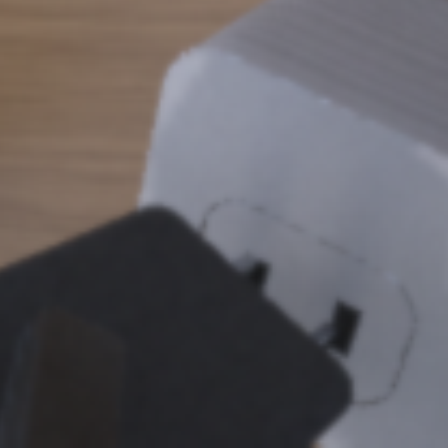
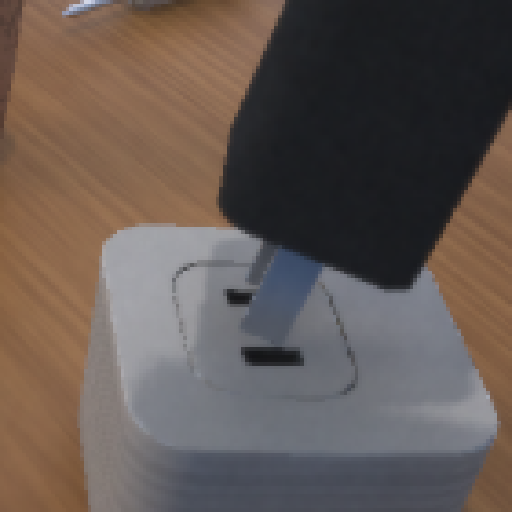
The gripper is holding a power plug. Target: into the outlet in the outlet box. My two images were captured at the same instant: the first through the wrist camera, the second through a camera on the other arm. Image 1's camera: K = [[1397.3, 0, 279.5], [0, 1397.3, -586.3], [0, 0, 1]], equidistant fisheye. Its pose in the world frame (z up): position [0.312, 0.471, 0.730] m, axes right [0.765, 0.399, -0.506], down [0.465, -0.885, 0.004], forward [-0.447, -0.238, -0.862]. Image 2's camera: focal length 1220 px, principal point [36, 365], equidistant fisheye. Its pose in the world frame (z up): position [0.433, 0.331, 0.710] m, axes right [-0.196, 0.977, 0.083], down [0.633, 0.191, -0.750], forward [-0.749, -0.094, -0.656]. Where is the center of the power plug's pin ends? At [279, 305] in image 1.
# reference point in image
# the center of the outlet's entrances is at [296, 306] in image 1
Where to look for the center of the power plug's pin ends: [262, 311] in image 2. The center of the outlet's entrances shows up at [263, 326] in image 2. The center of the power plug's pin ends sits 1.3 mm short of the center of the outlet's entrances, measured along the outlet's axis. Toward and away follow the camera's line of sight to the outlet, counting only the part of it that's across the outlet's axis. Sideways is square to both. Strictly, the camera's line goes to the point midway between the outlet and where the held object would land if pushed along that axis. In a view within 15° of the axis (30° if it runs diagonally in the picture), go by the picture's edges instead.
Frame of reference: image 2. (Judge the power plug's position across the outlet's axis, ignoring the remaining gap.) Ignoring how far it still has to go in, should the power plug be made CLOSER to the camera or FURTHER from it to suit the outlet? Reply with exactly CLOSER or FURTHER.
CLOSER
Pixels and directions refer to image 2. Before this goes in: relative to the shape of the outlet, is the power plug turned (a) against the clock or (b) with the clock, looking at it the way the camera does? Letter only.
b
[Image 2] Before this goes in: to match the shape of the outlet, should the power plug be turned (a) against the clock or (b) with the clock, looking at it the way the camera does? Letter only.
a
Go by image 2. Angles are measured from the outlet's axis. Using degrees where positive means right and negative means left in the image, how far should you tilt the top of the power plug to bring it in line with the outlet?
-11°
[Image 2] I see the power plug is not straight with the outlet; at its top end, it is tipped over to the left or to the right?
It is tipped to the right.
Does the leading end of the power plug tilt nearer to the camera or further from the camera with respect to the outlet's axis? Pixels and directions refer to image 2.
Nearer
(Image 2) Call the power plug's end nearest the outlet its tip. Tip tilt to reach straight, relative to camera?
6° away from the camera.
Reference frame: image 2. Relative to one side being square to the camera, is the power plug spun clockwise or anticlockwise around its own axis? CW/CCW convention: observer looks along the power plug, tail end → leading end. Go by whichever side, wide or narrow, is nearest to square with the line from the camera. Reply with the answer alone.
Anticlockwise
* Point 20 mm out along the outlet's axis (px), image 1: [204, 393]
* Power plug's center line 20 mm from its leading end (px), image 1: [190, 363]
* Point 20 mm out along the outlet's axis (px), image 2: [293, 207]
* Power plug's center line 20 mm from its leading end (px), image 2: [321, 194]
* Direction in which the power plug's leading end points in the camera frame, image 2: [-0.29, 0.74, 0.60]
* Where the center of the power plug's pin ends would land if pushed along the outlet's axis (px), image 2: [260, 318]
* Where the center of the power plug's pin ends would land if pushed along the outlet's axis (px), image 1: [284, 300]
